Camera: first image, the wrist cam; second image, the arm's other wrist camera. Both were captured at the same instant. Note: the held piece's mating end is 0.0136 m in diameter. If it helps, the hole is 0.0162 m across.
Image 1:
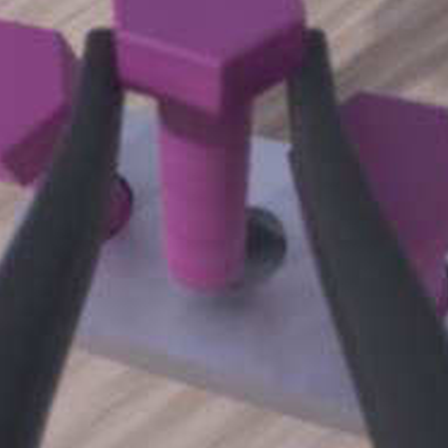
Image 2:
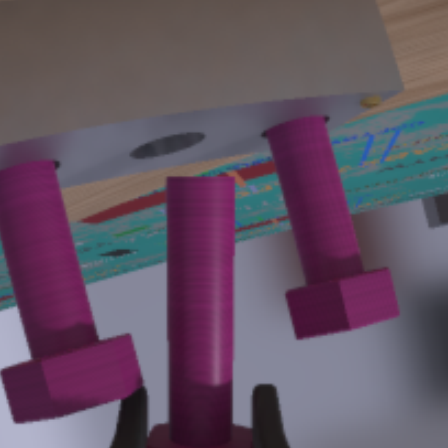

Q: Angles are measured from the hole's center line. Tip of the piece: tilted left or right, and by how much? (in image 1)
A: Left by 14.3°
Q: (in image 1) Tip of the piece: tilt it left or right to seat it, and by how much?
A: Right by 14.3°
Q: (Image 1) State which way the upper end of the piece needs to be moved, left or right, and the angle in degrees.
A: Left, 14.3 degrees
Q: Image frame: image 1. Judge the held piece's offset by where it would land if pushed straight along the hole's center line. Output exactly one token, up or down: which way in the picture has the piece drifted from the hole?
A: down
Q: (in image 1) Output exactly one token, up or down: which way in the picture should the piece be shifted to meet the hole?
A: up
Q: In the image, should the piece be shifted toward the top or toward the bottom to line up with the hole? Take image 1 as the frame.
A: Toward the top
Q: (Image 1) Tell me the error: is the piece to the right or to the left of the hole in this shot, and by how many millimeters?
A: To the left, 4.7 millimeters
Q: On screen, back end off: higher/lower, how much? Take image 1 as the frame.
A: Higher, 9.1°
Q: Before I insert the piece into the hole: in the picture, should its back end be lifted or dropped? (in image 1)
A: Dropped
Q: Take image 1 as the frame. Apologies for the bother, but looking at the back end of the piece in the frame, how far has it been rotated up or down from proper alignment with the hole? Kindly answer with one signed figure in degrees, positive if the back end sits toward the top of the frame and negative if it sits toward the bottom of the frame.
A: +9.1°
